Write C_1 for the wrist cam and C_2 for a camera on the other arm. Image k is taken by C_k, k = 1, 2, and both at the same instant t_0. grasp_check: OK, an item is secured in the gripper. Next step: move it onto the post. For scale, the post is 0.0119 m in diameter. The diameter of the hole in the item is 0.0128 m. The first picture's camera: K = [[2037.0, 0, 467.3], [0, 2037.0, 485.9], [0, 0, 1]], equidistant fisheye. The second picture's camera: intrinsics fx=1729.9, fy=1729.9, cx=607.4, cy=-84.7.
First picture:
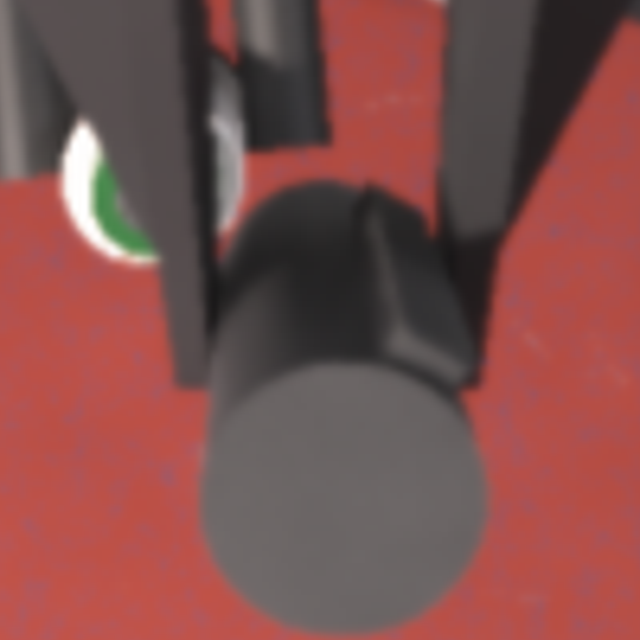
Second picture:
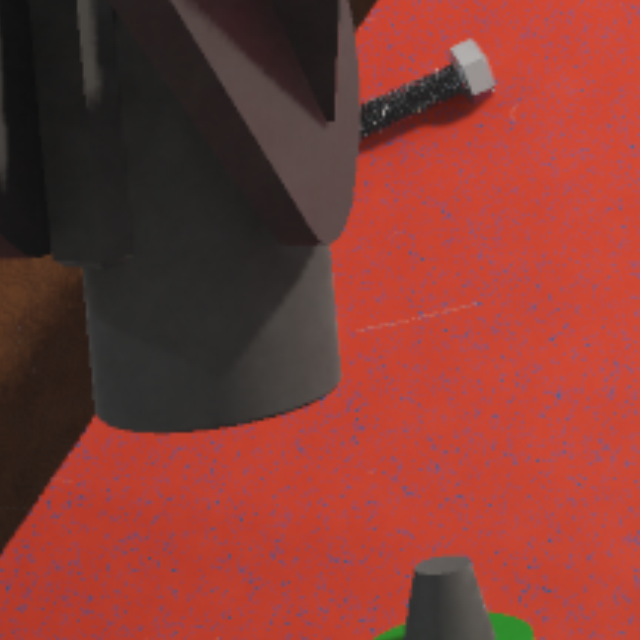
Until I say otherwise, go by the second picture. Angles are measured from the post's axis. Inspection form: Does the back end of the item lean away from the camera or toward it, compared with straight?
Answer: The back end leans 3° toward the camera.

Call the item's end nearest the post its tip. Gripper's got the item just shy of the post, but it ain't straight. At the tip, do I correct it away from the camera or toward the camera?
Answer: Toward

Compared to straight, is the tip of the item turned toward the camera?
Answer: No

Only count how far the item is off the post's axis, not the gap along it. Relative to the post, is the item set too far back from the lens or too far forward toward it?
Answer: Too far back from the lens, 6 mm.

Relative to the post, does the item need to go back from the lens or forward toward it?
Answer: Forward toward the lens, 6 mm.

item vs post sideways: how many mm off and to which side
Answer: 13 mm, left
